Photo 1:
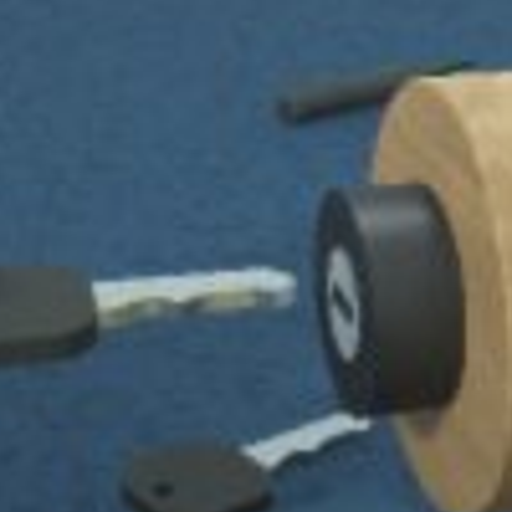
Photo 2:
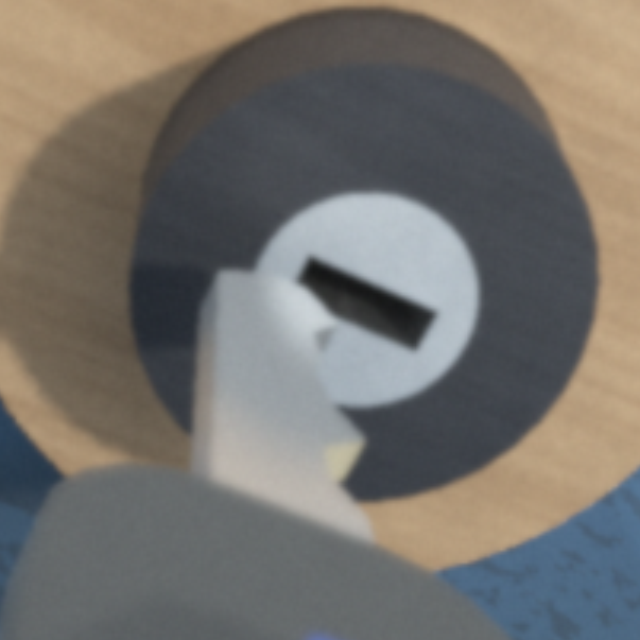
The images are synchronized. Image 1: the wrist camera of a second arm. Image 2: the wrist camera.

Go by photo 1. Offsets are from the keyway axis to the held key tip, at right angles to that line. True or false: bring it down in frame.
True

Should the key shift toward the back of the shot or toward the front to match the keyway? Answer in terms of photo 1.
Toward the front

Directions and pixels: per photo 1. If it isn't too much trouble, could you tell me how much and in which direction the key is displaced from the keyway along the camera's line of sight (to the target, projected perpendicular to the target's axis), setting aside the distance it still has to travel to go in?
5.8 mm away from the camera

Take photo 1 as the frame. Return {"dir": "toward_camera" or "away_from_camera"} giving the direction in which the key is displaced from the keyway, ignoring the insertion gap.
{"dir": "away_from_camera"}
